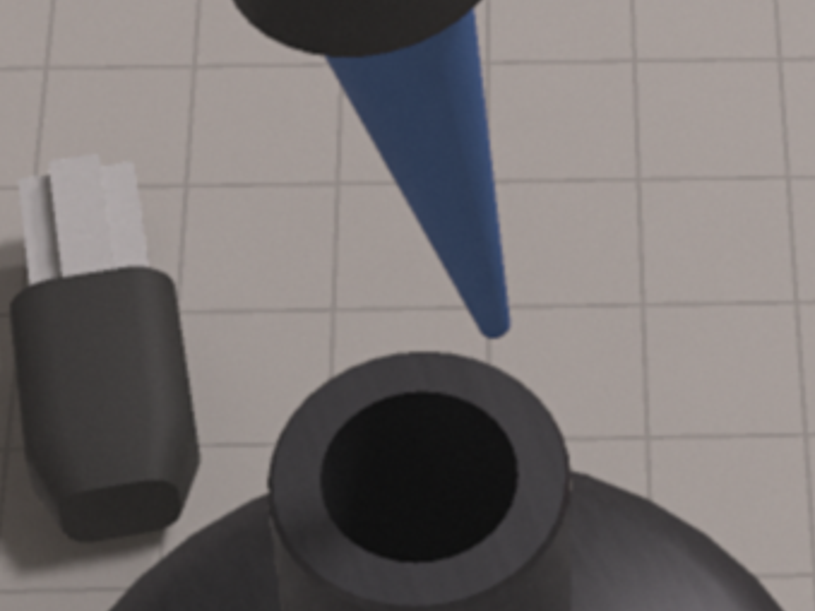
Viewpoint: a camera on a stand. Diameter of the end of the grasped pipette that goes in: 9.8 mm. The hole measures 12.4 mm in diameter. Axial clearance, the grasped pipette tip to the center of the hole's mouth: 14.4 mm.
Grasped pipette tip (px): (494, 325)
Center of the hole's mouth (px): (419, 475)
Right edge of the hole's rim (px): (518, 470)
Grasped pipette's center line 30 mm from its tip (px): (398, 29)
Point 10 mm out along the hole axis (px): (414, 389)
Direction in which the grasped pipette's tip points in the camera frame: [0.12, 0.61, 0.79]
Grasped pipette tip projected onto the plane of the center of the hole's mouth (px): (498, 451)
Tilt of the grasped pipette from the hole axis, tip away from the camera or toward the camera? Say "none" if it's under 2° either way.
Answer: none
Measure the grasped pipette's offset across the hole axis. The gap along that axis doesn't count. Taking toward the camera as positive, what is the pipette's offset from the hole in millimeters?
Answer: -1 mm
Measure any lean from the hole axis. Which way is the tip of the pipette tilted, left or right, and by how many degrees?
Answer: Right, 9 degrees
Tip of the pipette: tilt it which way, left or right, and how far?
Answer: 9° to the left
